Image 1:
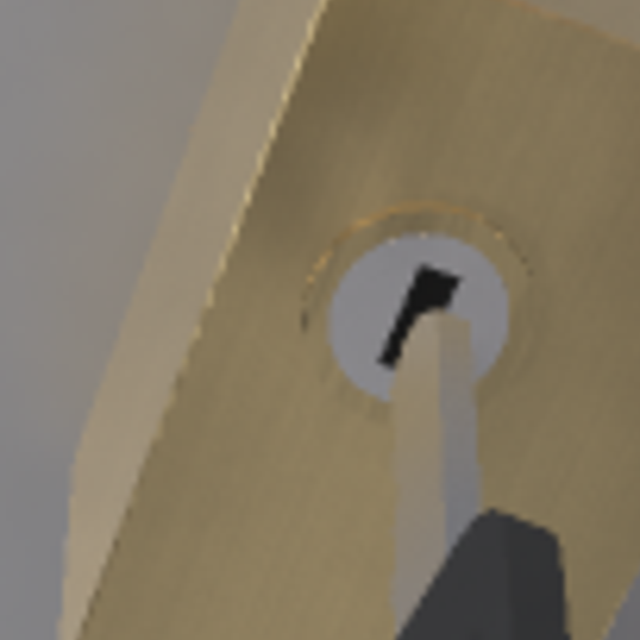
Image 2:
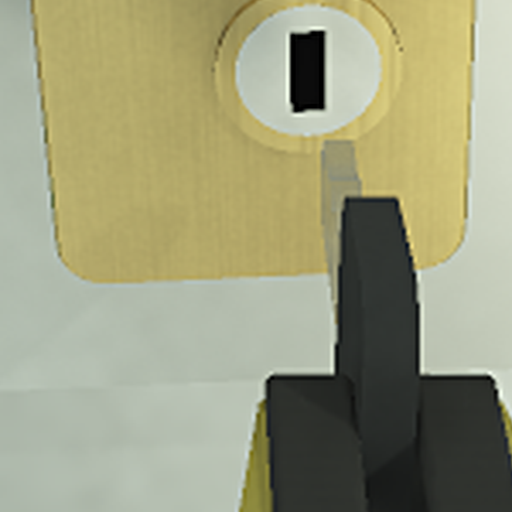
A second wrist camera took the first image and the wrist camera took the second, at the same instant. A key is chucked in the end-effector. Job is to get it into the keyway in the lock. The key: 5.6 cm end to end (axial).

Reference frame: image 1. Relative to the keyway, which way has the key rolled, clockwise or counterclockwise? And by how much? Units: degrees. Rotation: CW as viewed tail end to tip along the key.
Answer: 3° clockwise
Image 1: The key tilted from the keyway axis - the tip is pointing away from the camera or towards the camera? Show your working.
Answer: If it were straight, the key would be seen about 23° from end-on
It's seen about 32° from end-on
Its tail end leans 32 - 23 = 9° away from the camera, so its tip points towards the camera
Answer: towards
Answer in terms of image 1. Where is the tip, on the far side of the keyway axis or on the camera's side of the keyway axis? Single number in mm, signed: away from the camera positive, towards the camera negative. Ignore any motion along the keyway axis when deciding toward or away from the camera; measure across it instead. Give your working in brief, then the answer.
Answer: Image 1: tip at [428, 335], keyway at [418, 321]
Image 2: tip at [334, 166], keyway at [308, 71]
Let g be the gap along the axis, d the offset away from image 1's camera, and s the offset to the right in image 1
s ≈ 0.4 mm
In image 1 it looks 1.1 mm out along the axis: 0.38 g + 0.92 d = 1.1
In image 2 it looks 8.6 mm out along the axis: 0.48 g - 0.76 d + 0.43 s = 8.6
Solving: g = 11.8 mm, d = -3.7 mm
Answer: -3.7
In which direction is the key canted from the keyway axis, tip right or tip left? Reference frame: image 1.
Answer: right
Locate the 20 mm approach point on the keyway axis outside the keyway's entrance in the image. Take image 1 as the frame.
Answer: [443, 431]
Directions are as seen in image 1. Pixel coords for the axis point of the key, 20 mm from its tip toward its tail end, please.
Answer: [433, 502]
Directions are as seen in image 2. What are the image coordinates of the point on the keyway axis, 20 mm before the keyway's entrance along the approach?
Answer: [320, 184]
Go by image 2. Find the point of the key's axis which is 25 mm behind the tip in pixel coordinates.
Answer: [353, 278]
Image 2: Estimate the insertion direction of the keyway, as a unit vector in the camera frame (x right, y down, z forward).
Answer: [0.00, -0.61, 0.79]
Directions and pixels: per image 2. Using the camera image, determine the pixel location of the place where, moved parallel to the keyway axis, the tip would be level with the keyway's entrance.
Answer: [326, 101]
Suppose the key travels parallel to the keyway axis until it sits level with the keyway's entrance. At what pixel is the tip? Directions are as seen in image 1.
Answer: [414, 275]
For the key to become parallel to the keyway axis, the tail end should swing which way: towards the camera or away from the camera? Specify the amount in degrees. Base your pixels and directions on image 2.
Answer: 11° away
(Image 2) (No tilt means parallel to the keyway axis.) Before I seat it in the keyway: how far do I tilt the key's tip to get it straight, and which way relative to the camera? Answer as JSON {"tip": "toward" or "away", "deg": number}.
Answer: {"tip": "toward", "deg": 11}
